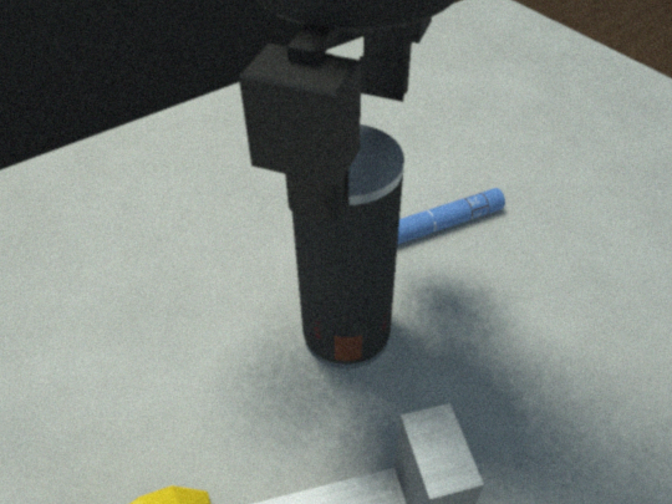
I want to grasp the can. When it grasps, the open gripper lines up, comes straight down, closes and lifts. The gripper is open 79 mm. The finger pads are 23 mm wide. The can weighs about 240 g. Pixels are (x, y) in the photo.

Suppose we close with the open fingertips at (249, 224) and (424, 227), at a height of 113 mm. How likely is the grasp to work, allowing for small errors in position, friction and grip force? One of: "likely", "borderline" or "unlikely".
borderline
